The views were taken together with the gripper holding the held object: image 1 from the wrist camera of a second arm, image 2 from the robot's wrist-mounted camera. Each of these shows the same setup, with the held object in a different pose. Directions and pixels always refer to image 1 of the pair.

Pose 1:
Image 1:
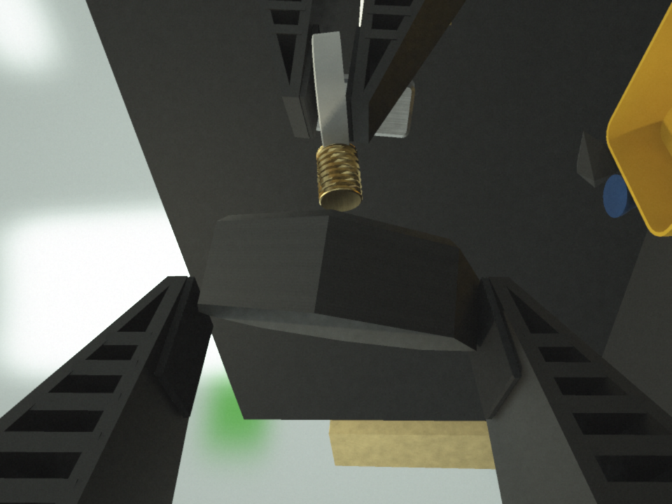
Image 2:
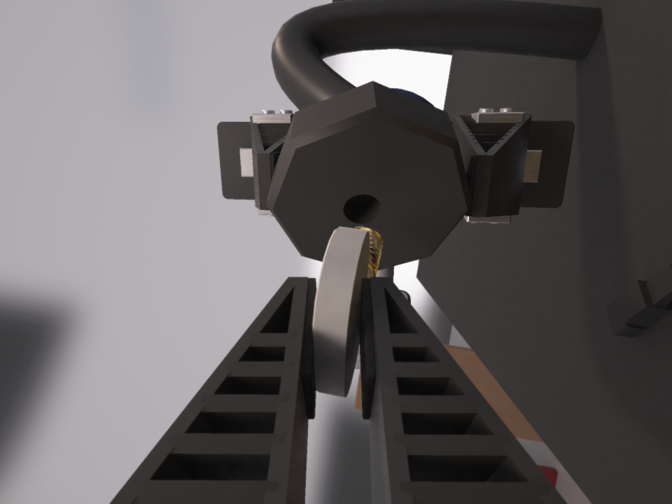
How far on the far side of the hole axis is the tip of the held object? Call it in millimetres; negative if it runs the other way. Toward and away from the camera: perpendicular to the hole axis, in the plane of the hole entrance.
0.0
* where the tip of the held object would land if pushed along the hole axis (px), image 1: [333, 255]

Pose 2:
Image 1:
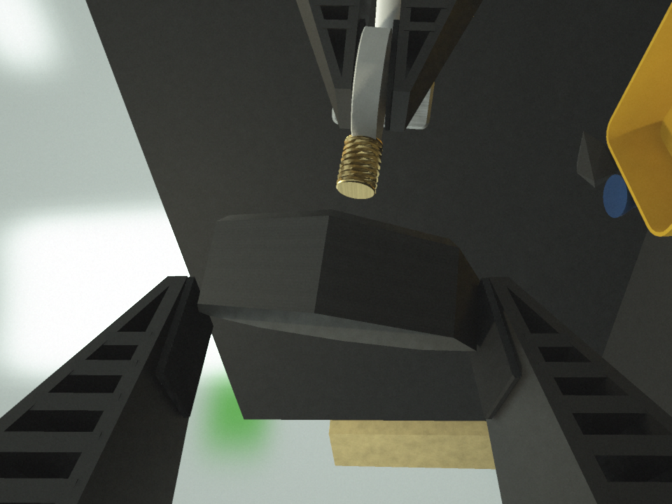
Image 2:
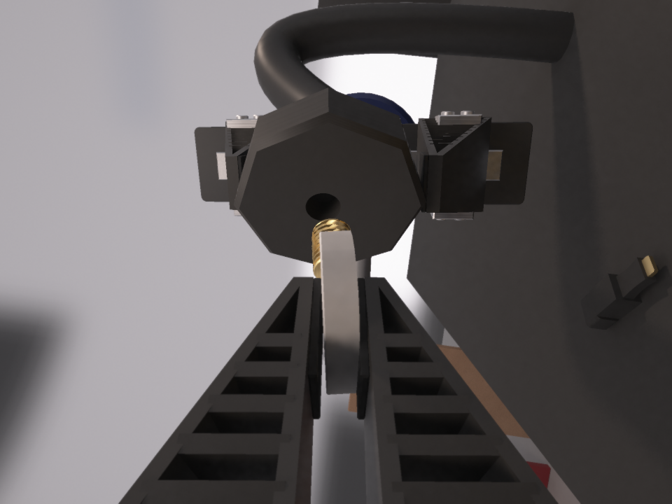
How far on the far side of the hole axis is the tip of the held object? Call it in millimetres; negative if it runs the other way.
6.4
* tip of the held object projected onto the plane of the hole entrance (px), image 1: [345, 264]

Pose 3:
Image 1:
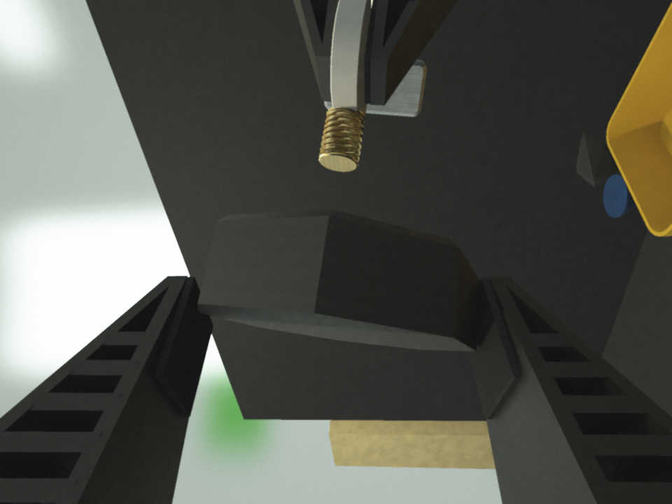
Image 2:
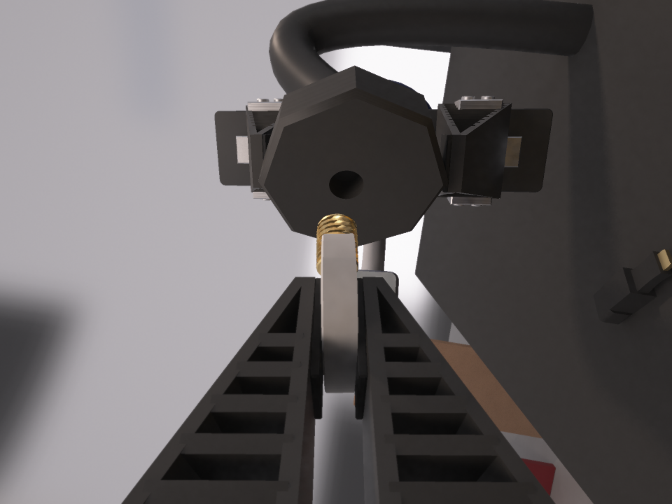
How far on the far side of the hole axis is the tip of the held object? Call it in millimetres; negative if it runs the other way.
5.5
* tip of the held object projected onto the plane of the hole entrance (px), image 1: [323, 259]

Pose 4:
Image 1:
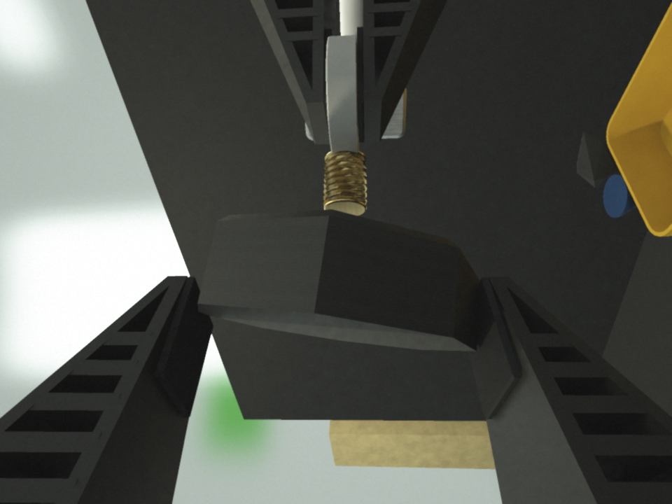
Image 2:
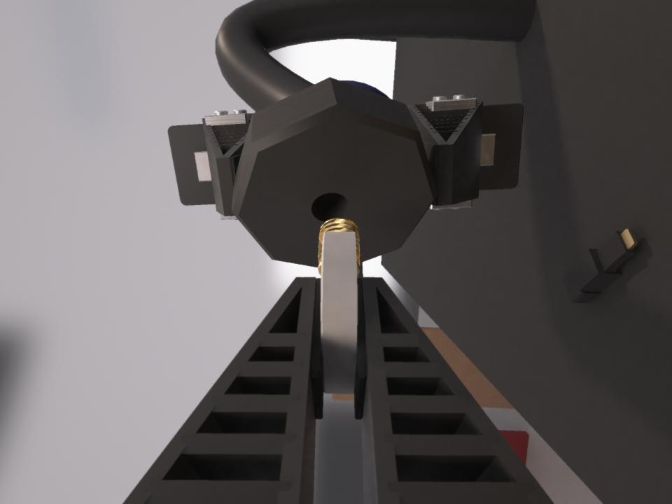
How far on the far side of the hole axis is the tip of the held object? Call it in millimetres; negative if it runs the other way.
1.7
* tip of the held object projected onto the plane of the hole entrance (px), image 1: [338, 257]

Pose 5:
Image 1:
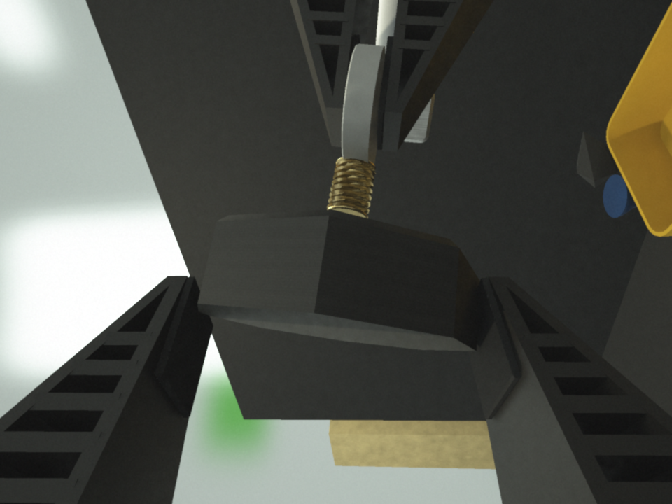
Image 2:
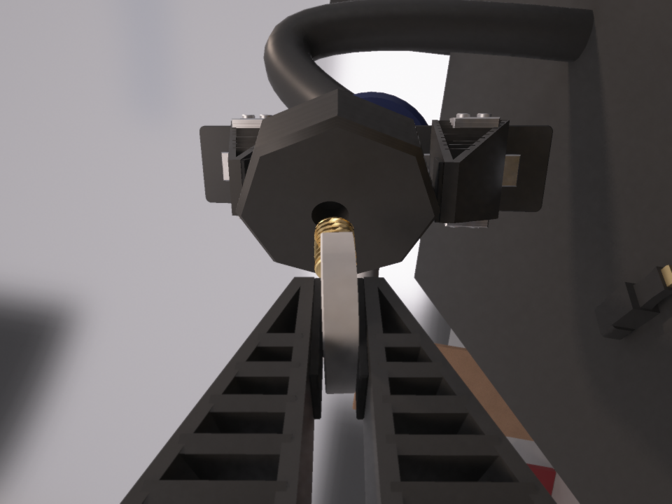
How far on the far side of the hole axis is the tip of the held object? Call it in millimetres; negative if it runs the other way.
4.5
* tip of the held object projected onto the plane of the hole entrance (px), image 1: [340, 261]

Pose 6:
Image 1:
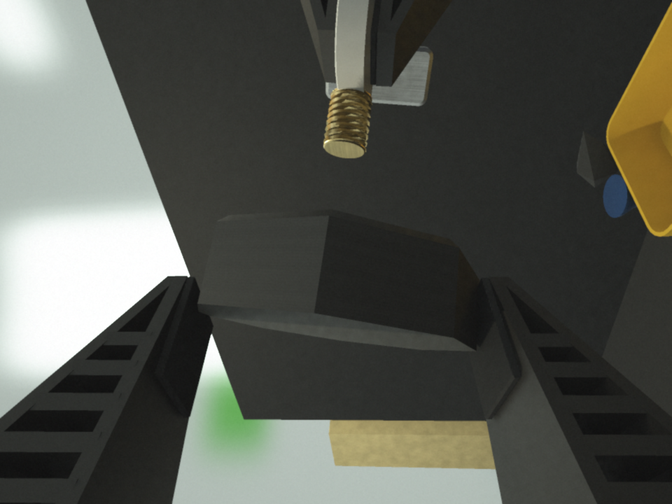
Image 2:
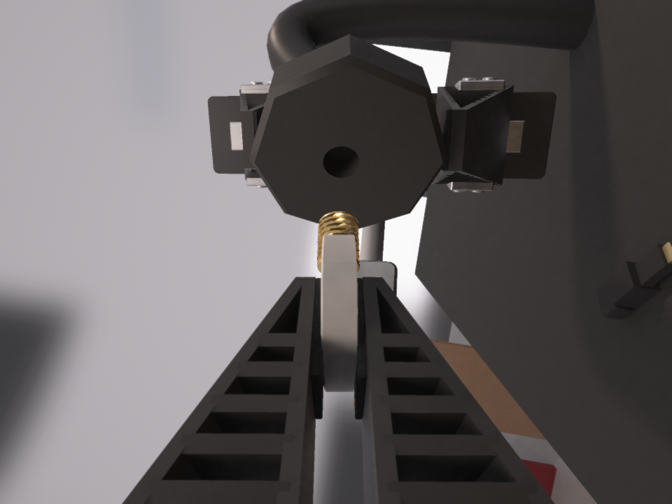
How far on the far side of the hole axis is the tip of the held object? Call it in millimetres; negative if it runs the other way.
-1.7
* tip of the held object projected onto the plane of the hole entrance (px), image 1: [328, 252]
